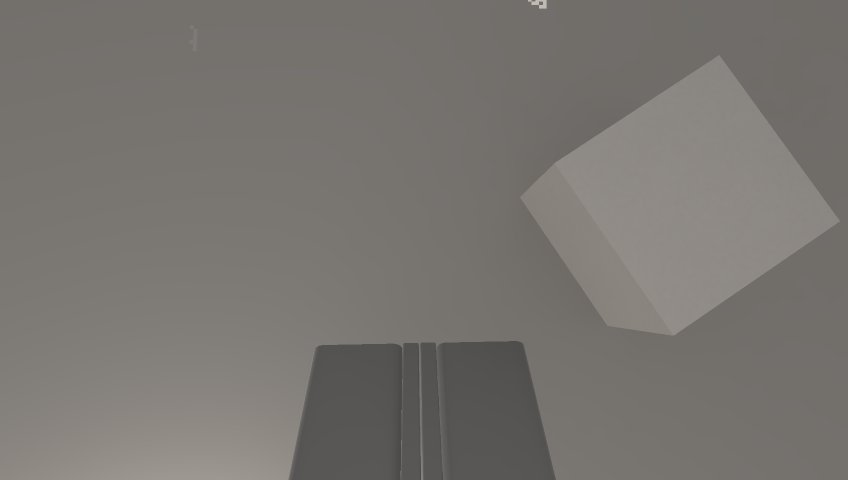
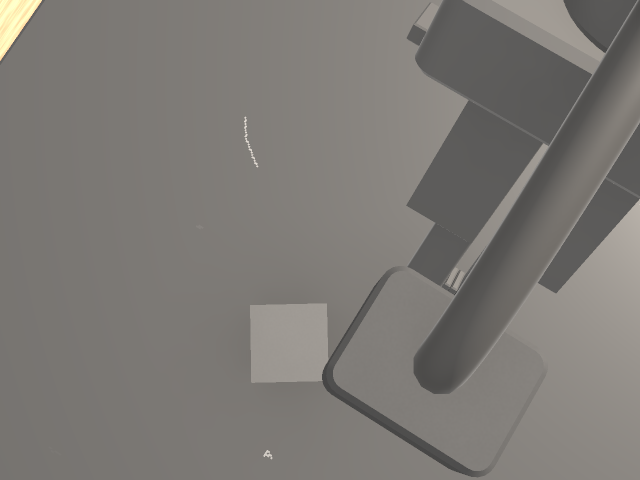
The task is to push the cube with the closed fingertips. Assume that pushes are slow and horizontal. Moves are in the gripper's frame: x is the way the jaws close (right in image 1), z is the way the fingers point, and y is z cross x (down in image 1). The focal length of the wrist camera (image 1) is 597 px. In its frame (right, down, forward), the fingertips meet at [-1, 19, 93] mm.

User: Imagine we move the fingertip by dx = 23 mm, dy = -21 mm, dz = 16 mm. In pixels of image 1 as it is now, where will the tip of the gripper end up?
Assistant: [559, 192]

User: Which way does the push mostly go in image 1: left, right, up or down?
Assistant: up

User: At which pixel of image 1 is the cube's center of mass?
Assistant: [656, 207]

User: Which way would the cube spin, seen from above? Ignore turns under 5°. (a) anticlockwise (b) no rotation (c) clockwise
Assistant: c
